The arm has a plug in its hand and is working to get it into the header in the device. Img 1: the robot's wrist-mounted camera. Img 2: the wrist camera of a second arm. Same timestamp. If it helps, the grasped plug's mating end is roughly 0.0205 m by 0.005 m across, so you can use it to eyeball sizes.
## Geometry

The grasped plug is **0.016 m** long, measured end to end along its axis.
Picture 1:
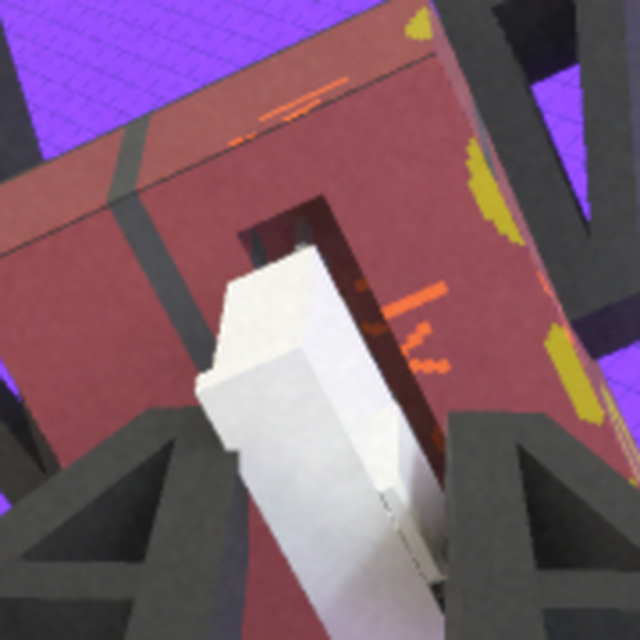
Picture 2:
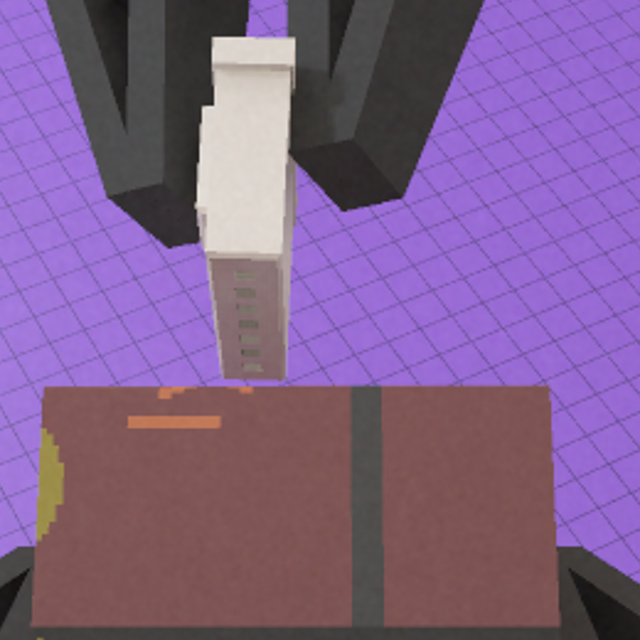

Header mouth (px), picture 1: [358, 367]
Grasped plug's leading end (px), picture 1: [355, 422]
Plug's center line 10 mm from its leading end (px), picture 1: [352, 505]
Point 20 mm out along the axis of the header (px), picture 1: [366, 517]
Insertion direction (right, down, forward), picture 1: [0.00, -0.41, 0.91]
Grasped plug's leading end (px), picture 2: [248, 324]
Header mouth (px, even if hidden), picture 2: [249, 471]
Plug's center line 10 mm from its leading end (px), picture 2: [255, 197]
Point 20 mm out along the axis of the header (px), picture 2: [252, 213]
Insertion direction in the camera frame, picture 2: [-0.01, 0.96, -0.27]
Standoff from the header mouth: 10.6 mm
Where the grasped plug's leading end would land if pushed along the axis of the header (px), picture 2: [246, 466]
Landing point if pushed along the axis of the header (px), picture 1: [351, 349]

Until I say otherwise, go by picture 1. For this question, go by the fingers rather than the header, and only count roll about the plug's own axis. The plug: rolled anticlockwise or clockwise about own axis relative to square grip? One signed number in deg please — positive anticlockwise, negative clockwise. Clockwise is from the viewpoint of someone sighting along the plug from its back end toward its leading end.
26

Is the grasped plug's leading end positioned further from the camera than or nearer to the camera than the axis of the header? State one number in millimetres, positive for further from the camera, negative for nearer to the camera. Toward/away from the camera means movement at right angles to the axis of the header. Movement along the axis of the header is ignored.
-1.1

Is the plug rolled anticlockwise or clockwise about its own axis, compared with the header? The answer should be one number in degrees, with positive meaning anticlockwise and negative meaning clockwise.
0

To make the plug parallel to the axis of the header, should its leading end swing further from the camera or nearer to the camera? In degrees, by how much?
Further, 1°

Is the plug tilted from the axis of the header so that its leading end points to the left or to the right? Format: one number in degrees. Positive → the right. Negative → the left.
2

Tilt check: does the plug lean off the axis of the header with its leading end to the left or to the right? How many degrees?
Right, 2°
